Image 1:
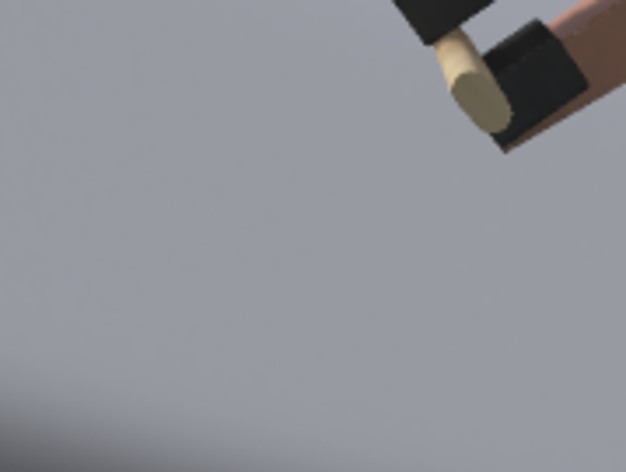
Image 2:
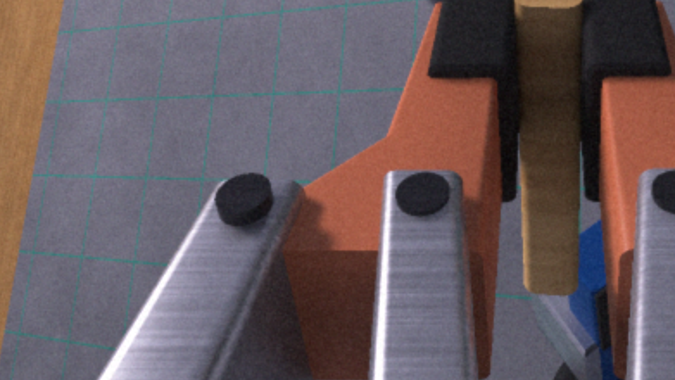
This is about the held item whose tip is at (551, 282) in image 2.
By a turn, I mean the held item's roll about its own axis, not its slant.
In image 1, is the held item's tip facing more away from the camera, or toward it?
toward
